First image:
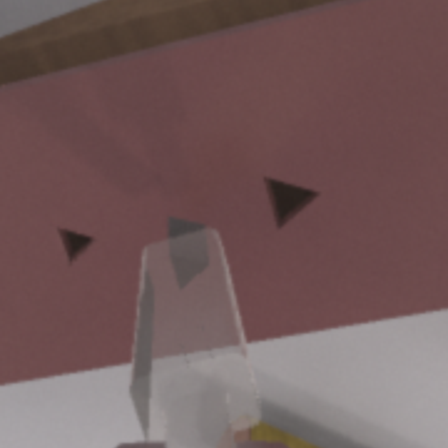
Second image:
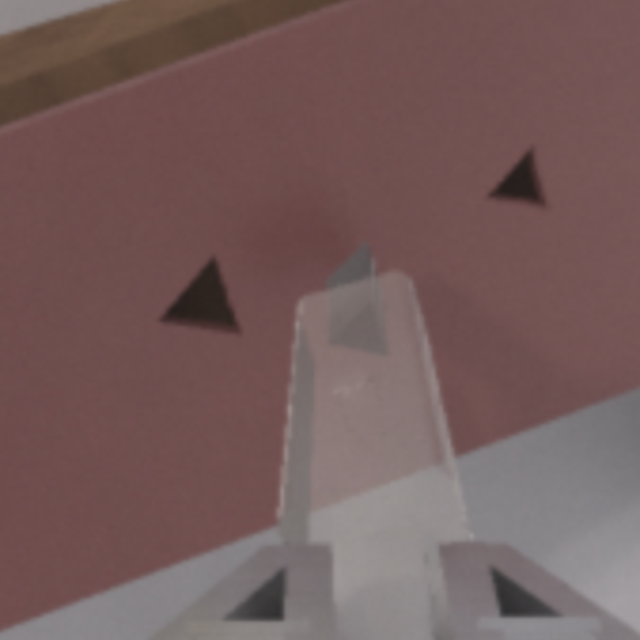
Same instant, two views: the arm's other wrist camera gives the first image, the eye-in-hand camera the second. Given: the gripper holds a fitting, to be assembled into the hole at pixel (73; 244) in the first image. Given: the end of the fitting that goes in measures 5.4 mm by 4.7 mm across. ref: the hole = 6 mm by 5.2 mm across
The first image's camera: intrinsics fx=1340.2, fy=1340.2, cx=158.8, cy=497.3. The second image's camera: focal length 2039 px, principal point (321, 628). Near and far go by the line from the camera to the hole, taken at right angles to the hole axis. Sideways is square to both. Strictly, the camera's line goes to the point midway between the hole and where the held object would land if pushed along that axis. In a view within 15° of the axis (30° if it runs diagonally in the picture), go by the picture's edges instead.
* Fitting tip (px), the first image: (183, 229)
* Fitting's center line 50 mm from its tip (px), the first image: (195, 390)
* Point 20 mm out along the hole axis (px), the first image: (39, 311)
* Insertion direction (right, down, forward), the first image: [0.19, -0.61, 0.77]
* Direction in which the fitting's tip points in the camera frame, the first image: [-0.01, -0.52, 0.85]
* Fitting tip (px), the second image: (358, 270)
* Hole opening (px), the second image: (523, 184)
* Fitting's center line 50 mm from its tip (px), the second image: (376, 524)
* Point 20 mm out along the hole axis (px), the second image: (590, 233)
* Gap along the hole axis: 4.6 mm
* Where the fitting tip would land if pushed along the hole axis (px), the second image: (347, 258)
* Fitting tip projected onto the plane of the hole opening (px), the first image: (189, 215)

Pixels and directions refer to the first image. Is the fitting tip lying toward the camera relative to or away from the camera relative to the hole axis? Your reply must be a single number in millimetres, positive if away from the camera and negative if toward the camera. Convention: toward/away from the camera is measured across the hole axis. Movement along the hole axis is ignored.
-12.4

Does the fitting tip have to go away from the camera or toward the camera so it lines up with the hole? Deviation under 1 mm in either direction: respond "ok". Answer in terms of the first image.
Away

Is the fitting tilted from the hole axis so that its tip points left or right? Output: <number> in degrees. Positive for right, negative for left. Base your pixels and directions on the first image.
-7.8

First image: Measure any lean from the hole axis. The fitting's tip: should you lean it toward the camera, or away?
toward

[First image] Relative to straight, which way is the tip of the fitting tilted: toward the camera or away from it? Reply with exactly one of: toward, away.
away
